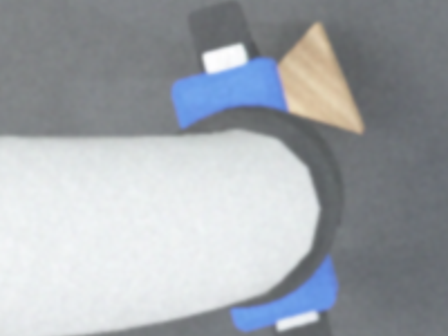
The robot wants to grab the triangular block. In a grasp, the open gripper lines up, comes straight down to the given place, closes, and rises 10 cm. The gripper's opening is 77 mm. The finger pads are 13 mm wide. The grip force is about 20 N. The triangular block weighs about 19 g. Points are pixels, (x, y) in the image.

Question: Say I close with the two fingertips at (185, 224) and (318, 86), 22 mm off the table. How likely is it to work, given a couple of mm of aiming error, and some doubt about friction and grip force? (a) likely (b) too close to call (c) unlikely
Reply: c
